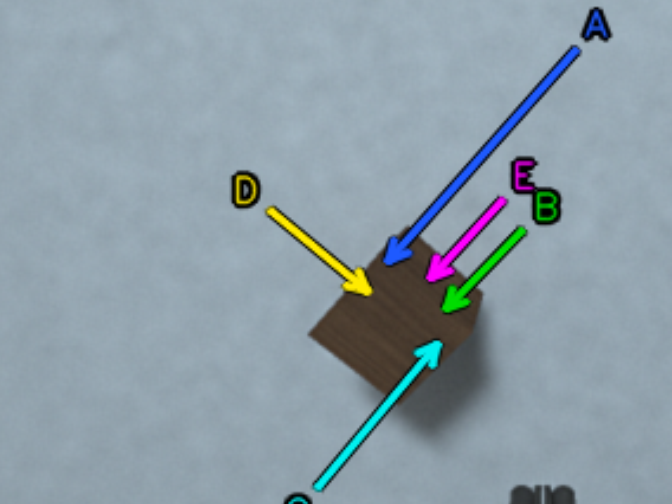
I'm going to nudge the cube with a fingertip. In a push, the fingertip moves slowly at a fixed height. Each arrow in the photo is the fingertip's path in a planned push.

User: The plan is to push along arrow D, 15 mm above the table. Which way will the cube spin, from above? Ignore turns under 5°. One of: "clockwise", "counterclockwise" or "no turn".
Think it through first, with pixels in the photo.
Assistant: The push goes from [270, 210] to [367, 290].
In the photo, it goes mostly right.
The center of mass is at [403, 312]. Projected to the push's height, it's at [399, 318].
The push's line passes through the center of mass.
Pushing right, through the center of mass, slides it with almost no turn.
Answer: no turn
